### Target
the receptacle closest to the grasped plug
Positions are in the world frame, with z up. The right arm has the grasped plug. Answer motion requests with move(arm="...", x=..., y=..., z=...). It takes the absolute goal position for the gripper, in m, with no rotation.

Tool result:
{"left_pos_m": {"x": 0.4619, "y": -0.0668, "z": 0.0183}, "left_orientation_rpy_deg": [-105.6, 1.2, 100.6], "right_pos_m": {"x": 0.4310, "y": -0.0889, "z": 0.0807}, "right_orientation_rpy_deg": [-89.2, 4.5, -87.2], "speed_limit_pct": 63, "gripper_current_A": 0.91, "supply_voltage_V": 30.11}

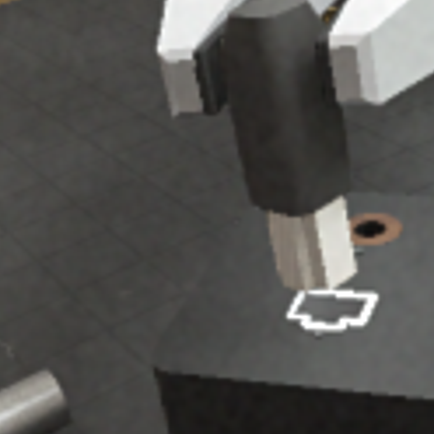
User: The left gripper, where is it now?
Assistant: {"x": 0.4619, "y": -0.0668, "z": 0.0183}
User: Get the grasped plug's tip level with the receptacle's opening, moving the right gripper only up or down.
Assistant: move(arm="right", x=0.4310, y=-0.0889, z=0.0690)
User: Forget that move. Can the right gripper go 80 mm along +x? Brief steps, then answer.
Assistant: Now at {"x": 0.4310, "y": -0.0889, "z": 0.0807}
Move by {"x": 0.0800, "y": 0.0000, "z": 0.0000}
x: 0.4310 + 0.0800 = 0.5110
y: -0.0889 + 0.0000 = -0.0889
z: 0.0807 + 0.0000 = 0.0807
So: move(arm="right", x=0.5110, y=-0.0889, z=0.0807)
